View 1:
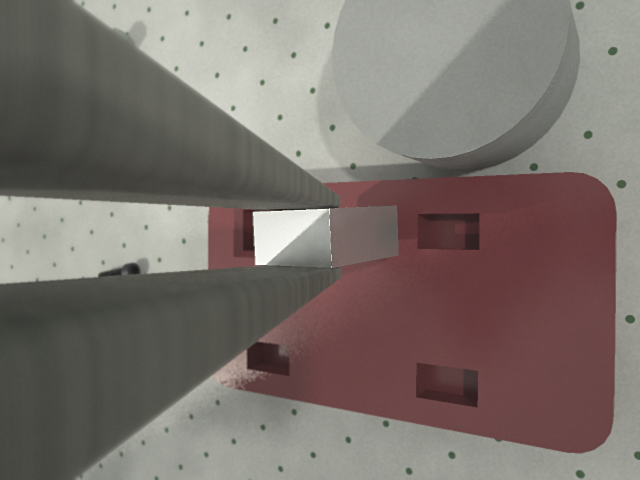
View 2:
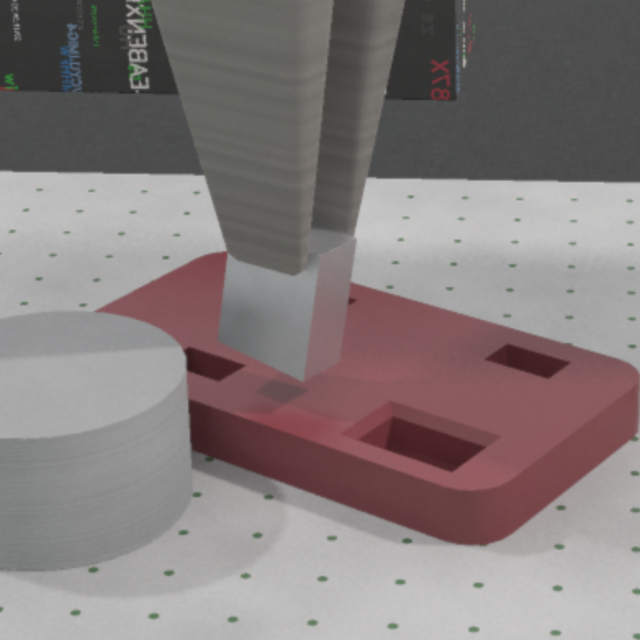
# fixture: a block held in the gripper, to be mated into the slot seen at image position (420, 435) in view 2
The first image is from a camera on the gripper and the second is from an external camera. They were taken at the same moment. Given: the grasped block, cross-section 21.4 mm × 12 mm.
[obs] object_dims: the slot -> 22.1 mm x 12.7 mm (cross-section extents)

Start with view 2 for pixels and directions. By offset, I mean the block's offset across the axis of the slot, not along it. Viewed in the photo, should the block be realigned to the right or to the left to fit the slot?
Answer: Right

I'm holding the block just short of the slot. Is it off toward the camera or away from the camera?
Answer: It's off away from the camera.

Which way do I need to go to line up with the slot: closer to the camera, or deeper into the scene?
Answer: Closer to the camera.

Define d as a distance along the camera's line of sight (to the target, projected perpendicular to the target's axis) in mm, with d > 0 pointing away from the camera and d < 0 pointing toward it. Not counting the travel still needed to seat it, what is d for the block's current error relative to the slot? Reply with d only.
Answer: 20.9

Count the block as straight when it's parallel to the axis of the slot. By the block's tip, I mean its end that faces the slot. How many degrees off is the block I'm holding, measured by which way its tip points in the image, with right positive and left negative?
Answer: -9°

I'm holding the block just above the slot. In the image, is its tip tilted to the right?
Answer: No

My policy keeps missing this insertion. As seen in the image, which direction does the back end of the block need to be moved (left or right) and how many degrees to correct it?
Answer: Left, 9 degrees

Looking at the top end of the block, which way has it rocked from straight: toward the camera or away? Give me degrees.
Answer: Toward the camera, 2°

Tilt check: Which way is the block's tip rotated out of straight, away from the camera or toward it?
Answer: The tip is rotated 2° away from the camera.
